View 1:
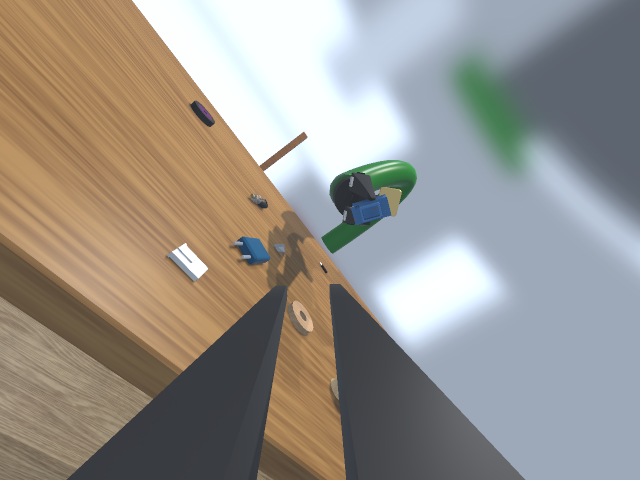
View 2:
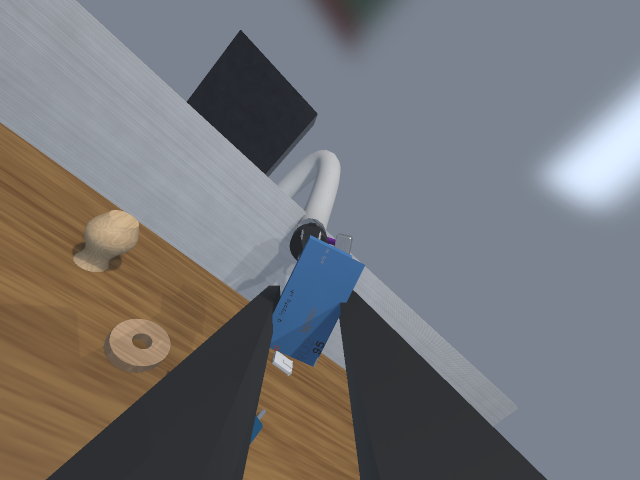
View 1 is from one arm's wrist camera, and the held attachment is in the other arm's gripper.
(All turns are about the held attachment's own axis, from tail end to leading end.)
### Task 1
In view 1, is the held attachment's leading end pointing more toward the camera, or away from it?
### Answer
Toward
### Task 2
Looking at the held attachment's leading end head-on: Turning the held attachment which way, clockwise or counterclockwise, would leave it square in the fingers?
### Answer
Clockwise
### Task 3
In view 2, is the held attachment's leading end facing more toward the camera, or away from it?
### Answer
Away
